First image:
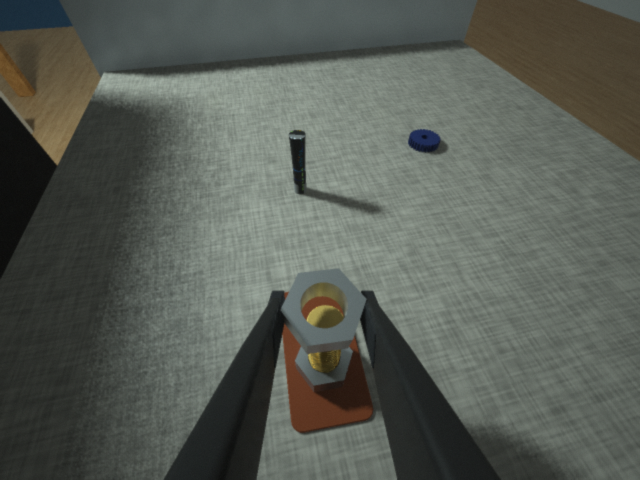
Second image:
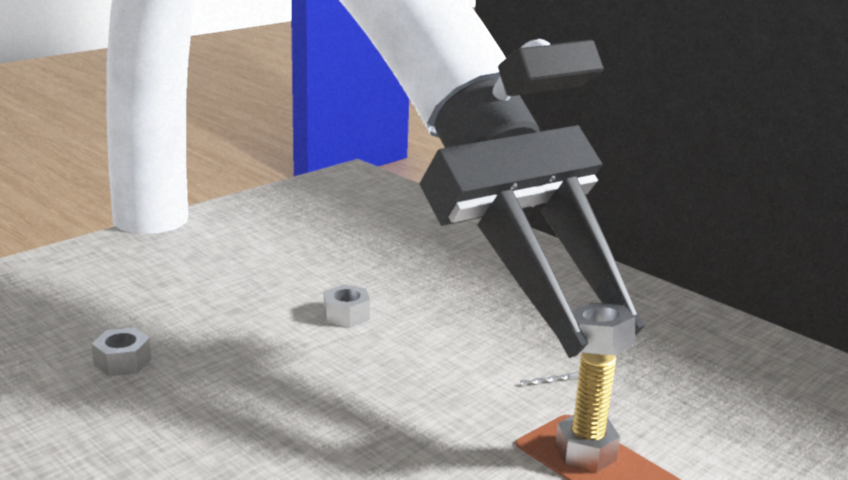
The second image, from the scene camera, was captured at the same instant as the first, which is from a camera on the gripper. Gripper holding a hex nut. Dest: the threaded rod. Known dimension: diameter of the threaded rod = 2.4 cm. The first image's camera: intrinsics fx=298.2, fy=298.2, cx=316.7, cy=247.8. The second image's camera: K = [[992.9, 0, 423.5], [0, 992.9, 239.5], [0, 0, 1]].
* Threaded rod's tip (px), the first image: [325, 322]
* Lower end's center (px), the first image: [322, 316]
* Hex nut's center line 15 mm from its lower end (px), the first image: [323, 307]
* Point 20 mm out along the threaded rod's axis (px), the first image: [326, 306]
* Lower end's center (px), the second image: [601, 342]
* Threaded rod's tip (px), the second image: [598, 355]
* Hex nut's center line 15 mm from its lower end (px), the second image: [601, 321]
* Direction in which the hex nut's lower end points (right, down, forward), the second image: [0.07, 0.95, 0.31]
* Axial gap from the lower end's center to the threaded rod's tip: 9.6 mm
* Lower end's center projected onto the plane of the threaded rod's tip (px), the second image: [600, 354]
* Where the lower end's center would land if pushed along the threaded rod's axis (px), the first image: [322, 323]
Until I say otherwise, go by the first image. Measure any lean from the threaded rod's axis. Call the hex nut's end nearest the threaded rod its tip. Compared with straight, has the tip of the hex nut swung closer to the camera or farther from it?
farther
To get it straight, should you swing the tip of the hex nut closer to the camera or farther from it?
closer
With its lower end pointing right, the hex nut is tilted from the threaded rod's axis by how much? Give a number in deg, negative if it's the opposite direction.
-2
